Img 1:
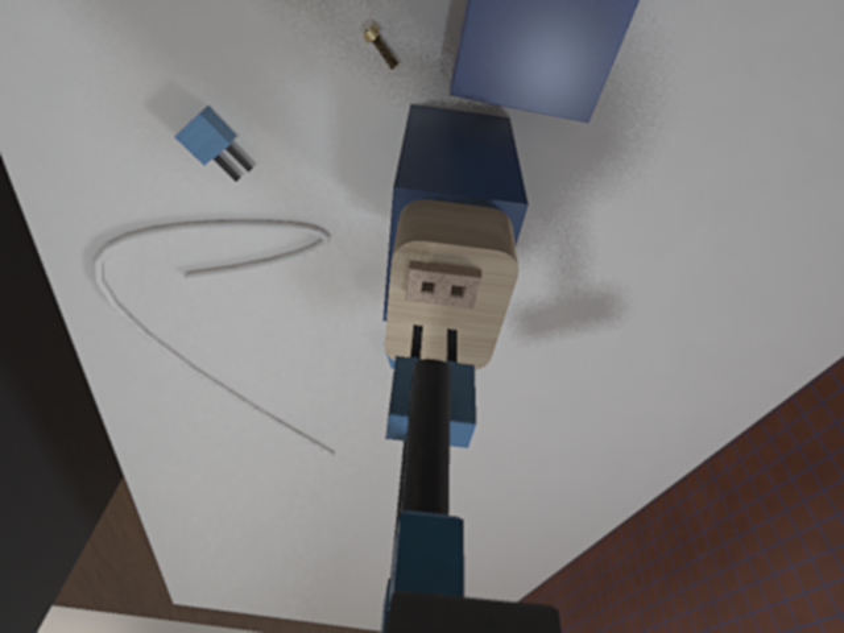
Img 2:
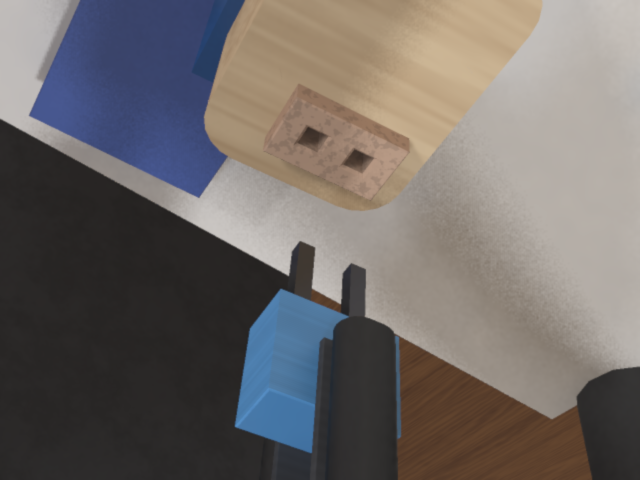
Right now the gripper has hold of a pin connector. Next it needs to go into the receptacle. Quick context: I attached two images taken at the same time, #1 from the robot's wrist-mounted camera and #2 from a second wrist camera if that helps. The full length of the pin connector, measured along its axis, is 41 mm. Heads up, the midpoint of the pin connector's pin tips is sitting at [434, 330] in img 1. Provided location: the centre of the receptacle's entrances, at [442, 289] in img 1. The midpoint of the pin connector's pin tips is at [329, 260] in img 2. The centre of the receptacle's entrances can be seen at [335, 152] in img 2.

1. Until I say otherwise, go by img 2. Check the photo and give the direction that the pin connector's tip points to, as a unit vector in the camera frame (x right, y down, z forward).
[0.06, -0.69, 0.73]
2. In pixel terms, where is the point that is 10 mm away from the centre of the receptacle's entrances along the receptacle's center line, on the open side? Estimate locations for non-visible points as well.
[333, 180]
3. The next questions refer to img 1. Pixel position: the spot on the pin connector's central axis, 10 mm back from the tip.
[433, 351]
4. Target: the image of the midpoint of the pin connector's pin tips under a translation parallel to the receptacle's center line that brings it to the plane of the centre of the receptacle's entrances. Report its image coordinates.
[437, 278]
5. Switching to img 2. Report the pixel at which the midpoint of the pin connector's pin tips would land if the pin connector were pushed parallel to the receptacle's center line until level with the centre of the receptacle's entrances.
[335, 173]
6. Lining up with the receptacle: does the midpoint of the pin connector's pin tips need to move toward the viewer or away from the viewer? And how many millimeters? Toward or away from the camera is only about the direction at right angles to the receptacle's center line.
toward, 6.0 mm
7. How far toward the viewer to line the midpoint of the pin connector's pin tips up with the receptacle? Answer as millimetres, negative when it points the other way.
6.0
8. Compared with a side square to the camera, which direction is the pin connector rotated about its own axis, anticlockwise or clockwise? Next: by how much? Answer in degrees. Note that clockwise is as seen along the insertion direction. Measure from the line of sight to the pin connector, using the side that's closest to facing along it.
clockwise, 26°
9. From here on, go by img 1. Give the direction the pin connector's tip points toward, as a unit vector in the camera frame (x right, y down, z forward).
[0.06, -0.69, 0.73]
